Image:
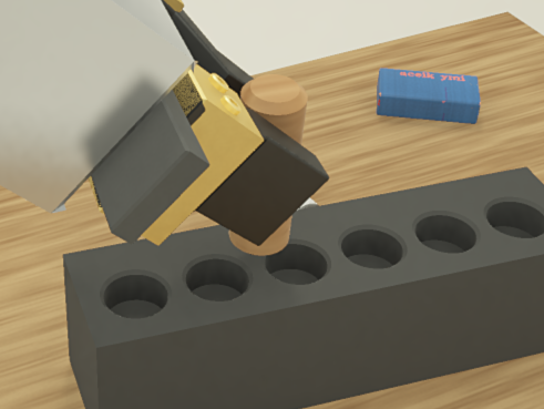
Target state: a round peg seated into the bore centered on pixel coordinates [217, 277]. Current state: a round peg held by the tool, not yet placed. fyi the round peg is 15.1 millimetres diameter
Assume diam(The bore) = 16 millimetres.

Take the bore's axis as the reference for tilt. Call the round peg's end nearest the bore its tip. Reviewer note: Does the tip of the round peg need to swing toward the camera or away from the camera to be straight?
The tip needs to swing 2.6° toward the camera.
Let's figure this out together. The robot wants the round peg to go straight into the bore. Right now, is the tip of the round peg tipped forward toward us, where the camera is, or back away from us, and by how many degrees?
Back away from us, 2.6 degrees.
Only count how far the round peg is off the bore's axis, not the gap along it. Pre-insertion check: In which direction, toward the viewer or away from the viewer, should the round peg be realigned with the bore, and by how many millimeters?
Toward the viewer, 8.4 mm
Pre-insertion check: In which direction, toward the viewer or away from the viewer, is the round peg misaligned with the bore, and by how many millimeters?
Away from the viewer, 8.4 mm
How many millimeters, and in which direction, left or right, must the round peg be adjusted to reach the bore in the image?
9.6 mm, left
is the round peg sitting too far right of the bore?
yes
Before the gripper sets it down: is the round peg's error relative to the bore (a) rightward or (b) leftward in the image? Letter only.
a
